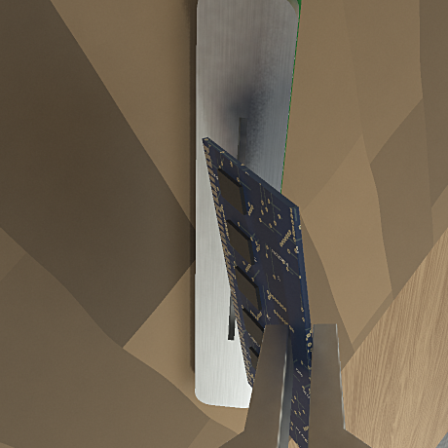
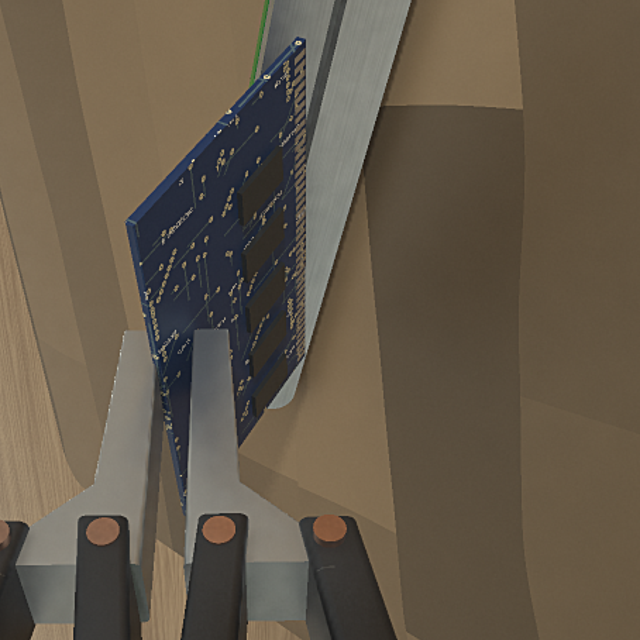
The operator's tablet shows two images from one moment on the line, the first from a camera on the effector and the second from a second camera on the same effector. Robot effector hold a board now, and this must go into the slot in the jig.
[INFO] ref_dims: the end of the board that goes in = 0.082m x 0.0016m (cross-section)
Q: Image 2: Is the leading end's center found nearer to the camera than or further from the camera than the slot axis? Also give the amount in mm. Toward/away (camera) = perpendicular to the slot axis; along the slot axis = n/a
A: 0.3 mm further
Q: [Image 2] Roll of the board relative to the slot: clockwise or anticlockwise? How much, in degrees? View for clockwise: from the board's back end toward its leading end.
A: 10 deg anticlockwise
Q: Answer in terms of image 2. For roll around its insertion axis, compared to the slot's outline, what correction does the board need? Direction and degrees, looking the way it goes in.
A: Clockwise 10°
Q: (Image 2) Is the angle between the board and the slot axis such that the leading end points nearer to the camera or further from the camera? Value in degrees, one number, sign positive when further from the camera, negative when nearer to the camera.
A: -4
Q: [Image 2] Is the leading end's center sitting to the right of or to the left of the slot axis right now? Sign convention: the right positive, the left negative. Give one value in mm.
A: 0.1
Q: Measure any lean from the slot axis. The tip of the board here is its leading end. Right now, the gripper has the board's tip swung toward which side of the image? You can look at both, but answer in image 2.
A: Right
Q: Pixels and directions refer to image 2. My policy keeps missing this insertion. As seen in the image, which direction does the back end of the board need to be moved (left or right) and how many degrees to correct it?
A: Right, 32 degrees
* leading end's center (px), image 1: (230, 275)
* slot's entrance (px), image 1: (236, 244)
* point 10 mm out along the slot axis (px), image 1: (232, 264)
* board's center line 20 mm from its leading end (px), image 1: (260, 307)
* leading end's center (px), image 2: (302, 221)
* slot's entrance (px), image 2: (298, 173)
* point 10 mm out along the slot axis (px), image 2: (300, 203)
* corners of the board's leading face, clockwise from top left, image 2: (298, 45), (306, 48), (305, 349), (299, 346)
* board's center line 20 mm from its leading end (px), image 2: (249, 289)
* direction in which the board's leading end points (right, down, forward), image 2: [0.52, -0.70, 0.49]
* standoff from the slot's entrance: 15.5 mm
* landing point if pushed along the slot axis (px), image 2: (299, 174)
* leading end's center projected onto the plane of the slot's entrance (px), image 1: (235, 243)
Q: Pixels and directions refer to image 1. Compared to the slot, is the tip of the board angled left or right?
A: Left.
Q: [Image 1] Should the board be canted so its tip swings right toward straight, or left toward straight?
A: Right
